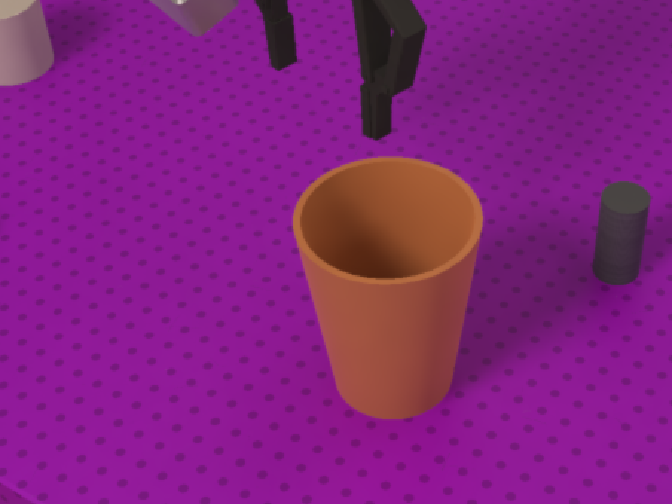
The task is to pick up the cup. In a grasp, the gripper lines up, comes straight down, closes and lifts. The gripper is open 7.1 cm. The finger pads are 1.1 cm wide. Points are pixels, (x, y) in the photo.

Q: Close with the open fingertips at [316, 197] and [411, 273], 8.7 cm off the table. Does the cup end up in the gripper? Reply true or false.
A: true
